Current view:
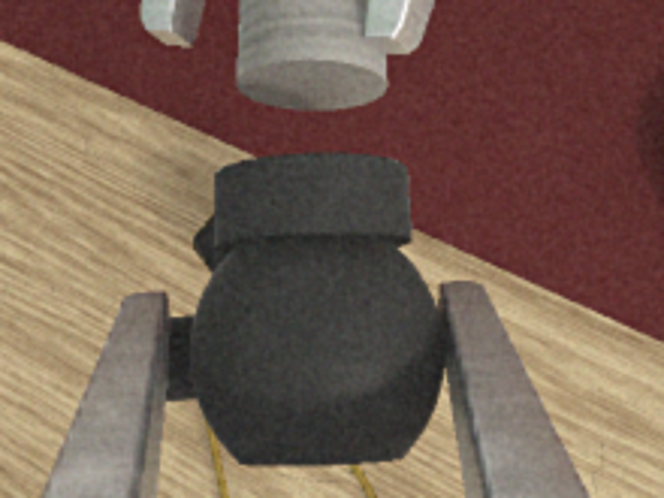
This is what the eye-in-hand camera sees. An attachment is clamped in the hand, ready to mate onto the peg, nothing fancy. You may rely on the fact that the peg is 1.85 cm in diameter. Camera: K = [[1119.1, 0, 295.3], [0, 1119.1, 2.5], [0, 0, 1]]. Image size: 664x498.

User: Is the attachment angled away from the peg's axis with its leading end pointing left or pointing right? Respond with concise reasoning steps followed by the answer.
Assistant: Leading end at [310, 171]
30 mm back along its center line: [320, 446]
If it were straight, that would be at [306, 446]
The difference has a component of 14.9 px right
At about 9.3 px/mm, that's 14.9 / 9.3 = 1.6 mm
Its tail end leans asin(1.6 / 30) = 3° that way, so its leading end points left
Answer: left

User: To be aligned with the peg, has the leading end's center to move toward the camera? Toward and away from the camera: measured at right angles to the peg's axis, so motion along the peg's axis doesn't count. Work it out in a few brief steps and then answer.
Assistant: Leading end at [310, 171], peg at [311, 86]
Gap along the axis ≈ 11.3 mm
Pushed straight on, it lands at [312, 80]
Its miss has a component of 5.9 px toward the camera
Scale that way ≈ 2.78 px/mm
Offset = 5.9 / 2.78 = 2.1 mm
Answer: no

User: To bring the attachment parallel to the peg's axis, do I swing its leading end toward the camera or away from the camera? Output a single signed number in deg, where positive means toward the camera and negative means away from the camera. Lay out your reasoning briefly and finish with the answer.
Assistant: If it were straight, the attachment would be seen about 75° from end-on
It's seen about 80° from end-on
Its tail end leans 80 - 75 = 5° away from the camera, so its leading end points toward the camera
Answer: -5
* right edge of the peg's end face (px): [386, 87]
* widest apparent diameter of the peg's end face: 150 px
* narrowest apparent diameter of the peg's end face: 51 px
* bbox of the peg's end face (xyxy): [236, 59, 386, 110]
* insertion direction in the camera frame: [0.02, -0.91, 0.41]
